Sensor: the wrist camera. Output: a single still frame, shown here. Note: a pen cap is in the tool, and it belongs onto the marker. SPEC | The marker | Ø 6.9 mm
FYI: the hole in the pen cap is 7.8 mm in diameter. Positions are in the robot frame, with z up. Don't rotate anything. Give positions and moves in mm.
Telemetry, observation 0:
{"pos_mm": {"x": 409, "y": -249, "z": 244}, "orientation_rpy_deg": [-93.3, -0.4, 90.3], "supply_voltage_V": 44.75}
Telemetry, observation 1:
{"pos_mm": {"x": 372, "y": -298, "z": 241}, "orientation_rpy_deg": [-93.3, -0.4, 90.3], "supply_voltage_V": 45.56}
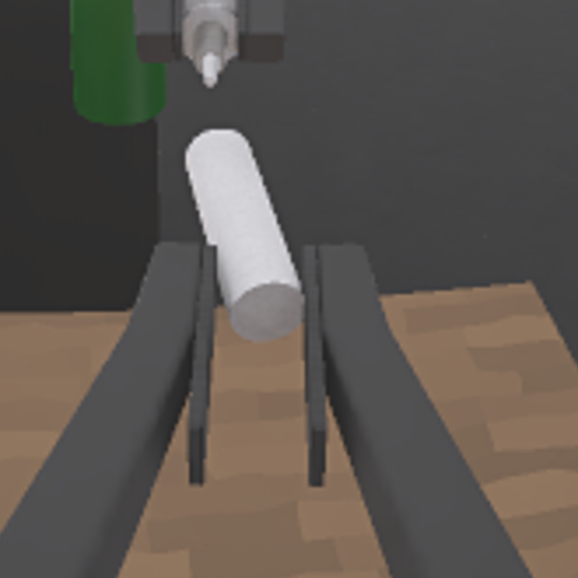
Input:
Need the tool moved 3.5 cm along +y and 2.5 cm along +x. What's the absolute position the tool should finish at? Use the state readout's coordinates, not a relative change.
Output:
{"x": 397, "y": -263, "z": 241}

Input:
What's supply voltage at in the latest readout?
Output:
45.56 V

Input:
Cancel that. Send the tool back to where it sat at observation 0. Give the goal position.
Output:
{"x": 409, "y": -249, "z": 244}
